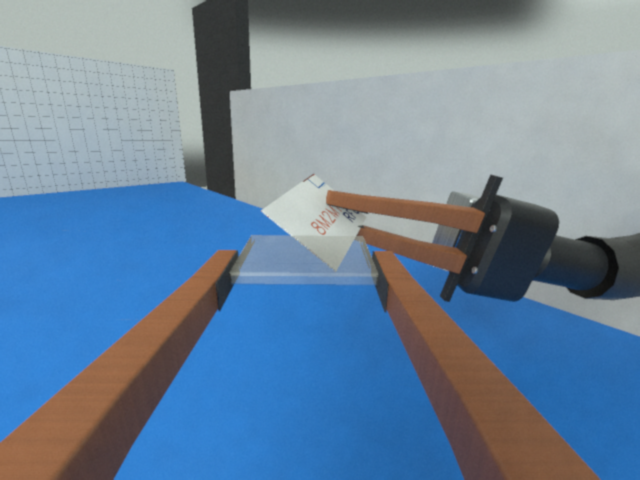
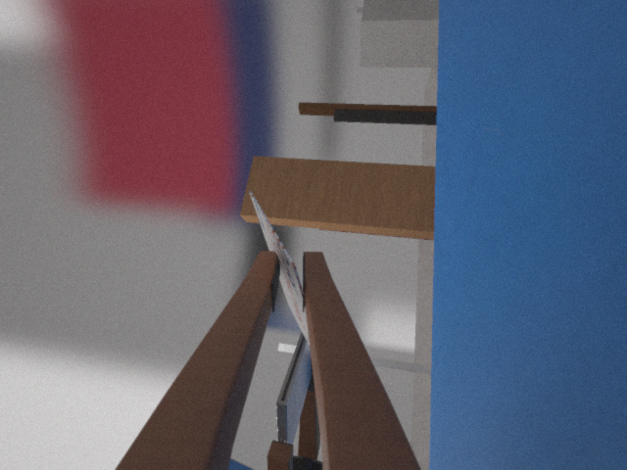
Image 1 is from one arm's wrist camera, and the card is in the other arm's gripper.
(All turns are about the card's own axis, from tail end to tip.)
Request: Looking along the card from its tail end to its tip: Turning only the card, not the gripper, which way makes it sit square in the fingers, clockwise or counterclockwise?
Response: Clockwise
